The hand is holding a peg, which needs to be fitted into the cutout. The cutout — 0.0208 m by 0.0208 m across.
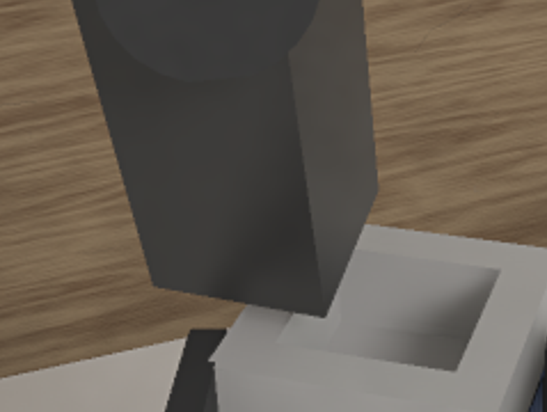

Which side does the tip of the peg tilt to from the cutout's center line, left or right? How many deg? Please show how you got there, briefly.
Tip at [269, 243]
20 mm back along its center line: [245, 109]
If it were straight, that would be at [253, 83]
The difference has a component of 8.0 px left
At about 9.51 px/mm, that's 8.0 / 9.51 = 0.8 mm
Its rear end leans asin(0.8 / 20) = 2° that way, so its tip points right
Final answer: right, 2°
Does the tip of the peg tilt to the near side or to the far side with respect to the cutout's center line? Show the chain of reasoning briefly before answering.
If it were straight, the peg would be seen about 58° from end-on
It's seen about 45° from end-on
Its rear end leans 58 - 45 = 13° to the near side, so its tip points to the far side
Final answer: far side
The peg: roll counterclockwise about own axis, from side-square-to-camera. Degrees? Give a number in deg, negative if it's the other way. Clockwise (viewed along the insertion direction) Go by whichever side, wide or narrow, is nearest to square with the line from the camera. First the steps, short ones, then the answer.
Across its tip, its midline runs from [195, 230] to [345, 256]
Square to the camera, that would run from [190, 257] to [348, 229]
So it's rolled about 27° clockwise
Final answer: -27
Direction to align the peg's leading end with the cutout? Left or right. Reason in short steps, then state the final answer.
Tip at [269, 243], cutout at [391, 305]
Gap along the axis ≈ 5.5 mm
Pushed straight in, it lands at [273, 283]
Its miss has a component of 116.5 px left
Scale that way ≈ 8.59 px/mm
Offset = 116.5 / 8.59 = 13.6 mm
Final answer: right
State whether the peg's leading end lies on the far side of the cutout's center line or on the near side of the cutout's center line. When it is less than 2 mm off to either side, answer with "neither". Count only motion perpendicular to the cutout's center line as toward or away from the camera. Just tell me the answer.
far side
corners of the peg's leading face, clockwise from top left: [222, 177], [369, 200], [320, 316], [165, 287]
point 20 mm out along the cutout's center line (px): [386, 148]
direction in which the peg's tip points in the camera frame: [0.07, 0.62, 0.78]
